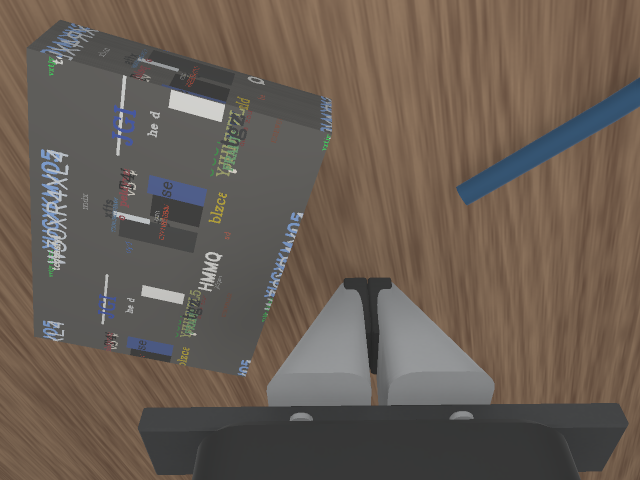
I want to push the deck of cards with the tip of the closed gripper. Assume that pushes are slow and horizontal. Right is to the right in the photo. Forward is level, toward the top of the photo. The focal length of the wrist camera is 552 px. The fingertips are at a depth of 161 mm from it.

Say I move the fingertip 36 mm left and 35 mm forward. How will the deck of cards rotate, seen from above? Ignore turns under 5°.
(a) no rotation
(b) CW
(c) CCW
c
